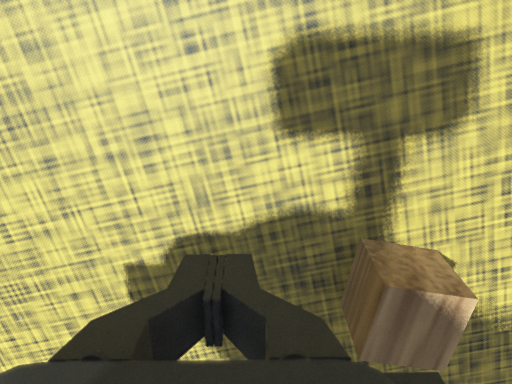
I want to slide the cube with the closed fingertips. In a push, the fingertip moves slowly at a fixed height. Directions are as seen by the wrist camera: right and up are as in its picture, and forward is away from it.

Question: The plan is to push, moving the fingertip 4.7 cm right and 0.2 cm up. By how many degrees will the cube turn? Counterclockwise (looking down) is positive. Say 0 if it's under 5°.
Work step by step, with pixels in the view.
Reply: The push goes from [219, 275] to [378, 270].
In the view, it goes mostly right.
The center of mass is at [400, 301].
The push's line passes above the center of mass.
Pushing right, above the center of mass, turns it clockwise.
Answer: -28

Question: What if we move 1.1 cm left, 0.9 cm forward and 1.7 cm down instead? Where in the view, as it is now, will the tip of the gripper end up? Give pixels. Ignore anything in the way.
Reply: [186, 323]

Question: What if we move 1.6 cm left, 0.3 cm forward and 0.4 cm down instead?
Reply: [165, 285]
